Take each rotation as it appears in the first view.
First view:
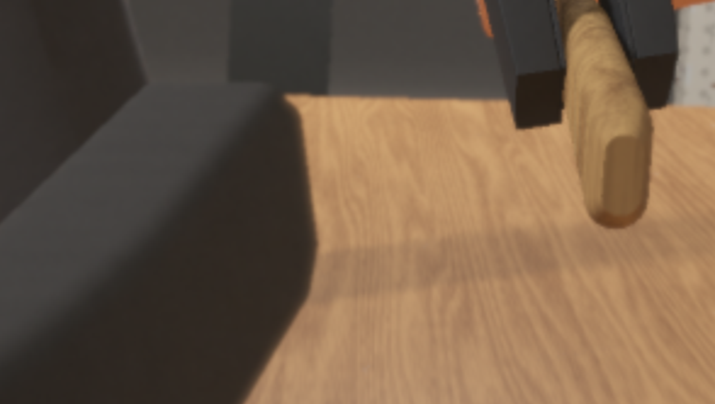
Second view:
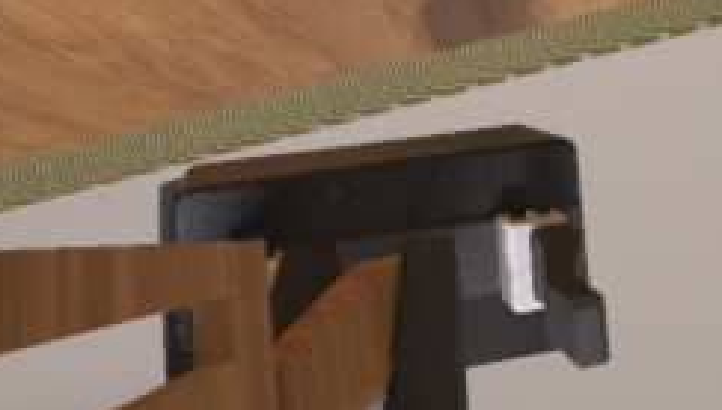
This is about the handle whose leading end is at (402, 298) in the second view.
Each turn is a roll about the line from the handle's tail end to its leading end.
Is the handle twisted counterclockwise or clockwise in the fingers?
clockwise
